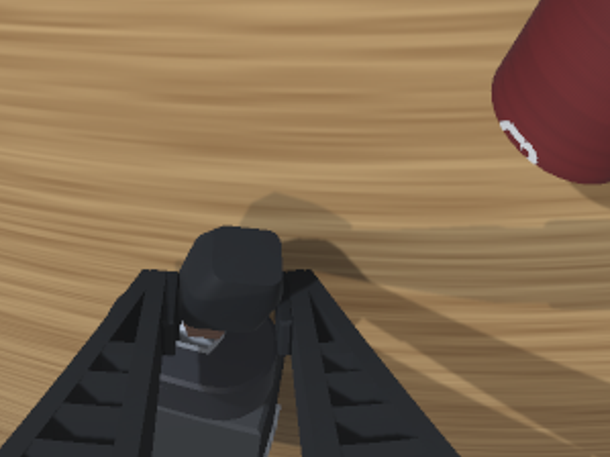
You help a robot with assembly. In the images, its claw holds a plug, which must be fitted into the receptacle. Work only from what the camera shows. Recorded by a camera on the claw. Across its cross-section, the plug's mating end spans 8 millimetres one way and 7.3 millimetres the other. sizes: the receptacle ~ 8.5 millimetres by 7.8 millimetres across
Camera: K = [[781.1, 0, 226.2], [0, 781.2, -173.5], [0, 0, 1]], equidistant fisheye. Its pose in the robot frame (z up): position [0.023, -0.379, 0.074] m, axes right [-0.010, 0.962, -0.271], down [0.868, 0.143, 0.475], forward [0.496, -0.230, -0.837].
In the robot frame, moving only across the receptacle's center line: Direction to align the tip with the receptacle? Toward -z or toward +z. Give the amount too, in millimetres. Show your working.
Move to the right ≈ -1.2 mm, along [-0.01, 0.94, -0.34]
Move away from the viewer ≈ 0.4 mm, along [0.00, -0.34, -0.94]
z: -1.2 × -0.34 + 0.4 × -0.94 = 0.0 mm
So: 0.0 mm
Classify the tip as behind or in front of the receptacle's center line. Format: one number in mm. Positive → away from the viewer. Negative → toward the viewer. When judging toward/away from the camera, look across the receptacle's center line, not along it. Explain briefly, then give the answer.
Tip at [203, 320], receptacle at [197, 327]
Gap along the axis ≈ 3.7 mm
Pushed straight in, it lands at [204, 328]
Its miss has a component of 1.7 px toward the viewer
Scale that way ≈ 4.66 px/mm
Offset = 1.7 / 4.66 = 0.4 mm
So: -0.4
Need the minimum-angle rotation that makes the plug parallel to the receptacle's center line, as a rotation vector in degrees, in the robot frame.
[0, 1, 15]
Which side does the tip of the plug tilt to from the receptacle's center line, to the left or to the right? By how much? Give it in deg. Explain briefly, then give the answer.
Tip at [203, 320]
20 mm back along its center line: [231, 279]
If it were straight, that would be at [200, 272]
The difference has a component of 30.3 px to the right
At about 6.25 px/mm, that's 30.3 / 6.25 = 4.8 mm
Its rear end leans asin(4.8 / 20) = 14° that way, so its tip points to the left
So: 14° left
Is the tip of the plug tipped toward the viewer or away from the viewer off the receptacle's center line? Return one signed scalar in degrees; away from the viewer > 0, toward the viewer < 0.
4
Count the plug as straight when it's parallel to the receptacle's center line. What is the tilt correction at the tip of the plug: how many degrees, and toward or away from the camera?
4° toward the camera
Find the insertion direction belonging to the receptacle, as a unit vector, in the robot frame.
[1.00, 0.01, 0.00]
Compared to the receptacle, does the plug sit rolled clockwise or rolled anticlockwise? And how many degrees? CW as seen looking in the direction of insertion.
16° anticlockwise
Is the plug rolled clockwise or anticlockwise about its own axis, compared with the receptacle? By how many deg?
16° anticlockwise
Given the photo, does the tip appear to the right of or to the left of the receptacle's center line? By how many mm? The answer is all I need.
1.2 mm right
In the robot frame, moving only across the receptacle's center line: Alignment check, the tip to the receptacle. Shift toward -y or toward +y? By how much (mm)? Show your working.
Move to the right ≈ -1.2 mm, along [-0.01, 0.94, -0.34]
Move away from the viewer ≈ 0.4 mm, along [0.00, -0.34, -0.94]
y: -1.2 × 0.94 + 0.4 × -0.34 = -1.3 mm
So: 1.3 mm -y
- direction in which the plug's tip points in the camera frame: [-0.25, 0.82, 0.52]
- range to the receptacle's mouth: 15.4 cm
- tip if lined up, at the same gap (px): [196, 319]
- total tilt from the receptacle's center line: 15°
